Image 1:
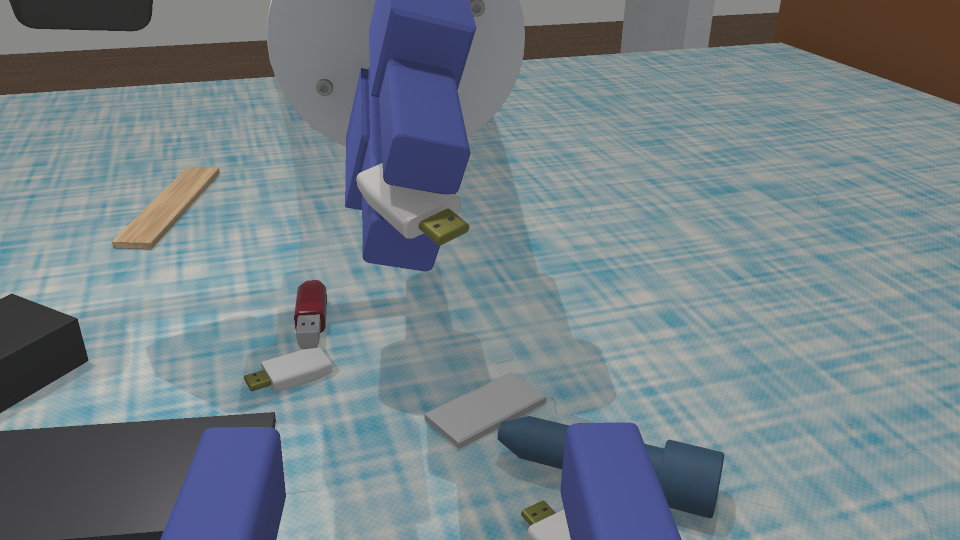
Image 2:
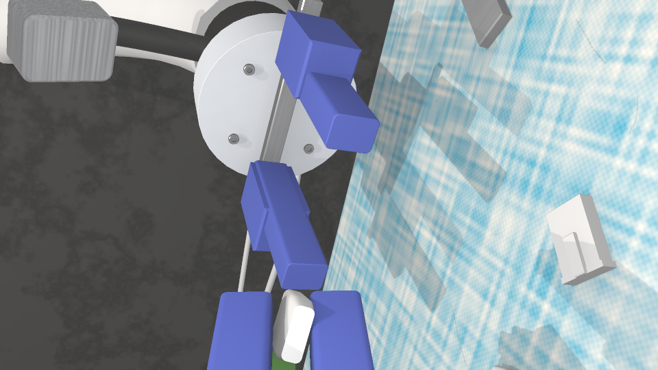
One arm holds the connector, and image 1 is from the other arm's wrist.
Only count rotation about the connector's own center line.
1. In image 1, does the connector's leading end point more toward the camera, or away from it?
Toward
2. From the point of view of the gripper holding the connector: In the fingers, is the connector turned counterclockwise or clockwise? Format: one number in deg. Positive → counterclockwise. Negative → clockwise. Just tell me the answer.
-17
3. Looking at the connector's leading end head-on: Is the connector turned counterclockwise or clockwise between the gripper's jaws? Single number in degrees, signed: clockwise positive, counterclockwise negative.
-17
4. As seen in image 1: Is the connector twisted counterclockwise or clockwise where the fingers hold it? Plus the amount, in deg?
Counterclockwise, 17°
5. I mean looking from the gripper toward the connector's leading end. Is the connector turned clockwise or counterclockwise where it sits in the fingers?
Clockwise
